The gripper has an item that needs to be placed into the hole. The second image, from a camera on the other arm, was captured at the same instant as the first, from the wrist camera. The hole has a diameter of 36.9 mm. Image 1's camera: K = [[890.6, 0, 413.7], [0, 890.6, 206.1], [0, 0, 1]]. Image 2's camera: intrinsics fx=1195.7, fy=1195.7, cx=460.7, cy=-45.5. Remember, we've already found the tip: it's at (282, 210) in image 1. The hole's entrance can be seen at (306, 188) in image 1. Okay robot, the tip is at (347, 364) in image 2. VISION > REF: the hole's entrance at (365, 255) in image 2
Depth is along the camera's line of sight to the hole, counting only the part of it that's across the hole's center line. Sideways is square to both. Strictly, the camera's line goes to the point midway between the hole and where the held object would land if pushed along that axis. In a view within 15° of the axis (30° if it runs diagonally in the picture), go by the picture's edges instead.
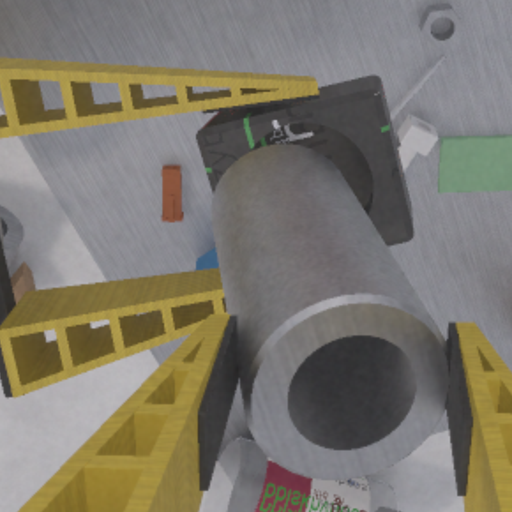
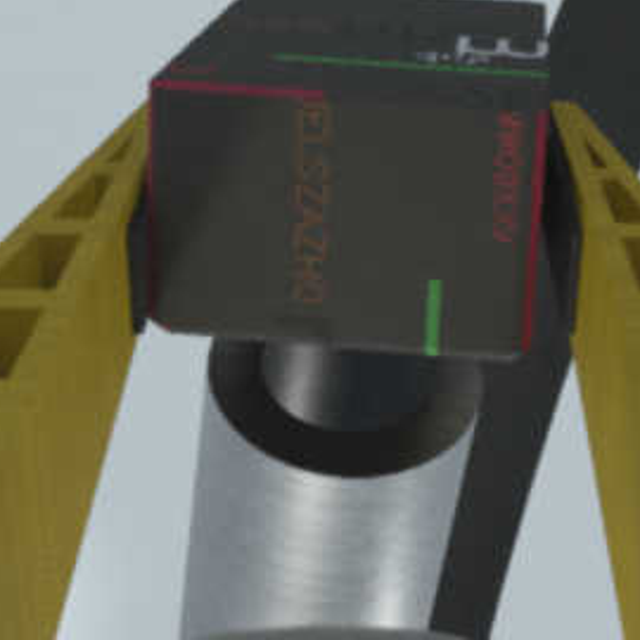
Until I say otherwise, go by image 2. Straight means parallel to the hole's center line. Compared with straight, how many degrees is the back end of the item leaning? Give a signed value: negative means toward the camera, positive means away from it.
+14°

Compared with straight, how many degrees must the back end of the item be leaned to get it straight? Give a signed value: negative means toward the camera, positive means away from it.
-14°

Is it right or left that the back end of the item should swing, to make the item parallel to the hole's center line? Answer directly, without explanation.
Right

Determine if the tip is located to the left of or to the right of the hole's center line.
Left

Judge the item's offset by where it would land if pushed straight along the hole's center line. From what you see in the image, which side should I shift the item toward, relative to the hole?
The right

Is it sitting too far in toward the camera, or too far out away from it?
Too far in toward the camera

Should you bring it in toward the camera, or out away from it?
Out away from it
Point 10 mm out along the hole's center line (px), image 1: (303, 198)
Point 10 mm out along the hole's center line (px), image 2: (363, 323)
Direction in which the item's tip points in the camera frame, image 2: [0.17, -0.89, -0.42]
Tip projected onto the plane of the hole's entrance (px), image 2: (350, 274)
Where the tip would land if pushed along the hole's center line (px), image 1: (287, 197)

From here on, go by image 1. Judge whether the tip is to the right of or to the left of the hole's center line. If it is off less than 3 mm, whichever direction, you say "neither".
Left

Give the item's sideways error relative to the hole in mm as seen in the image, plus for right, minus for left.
-4.0 mm
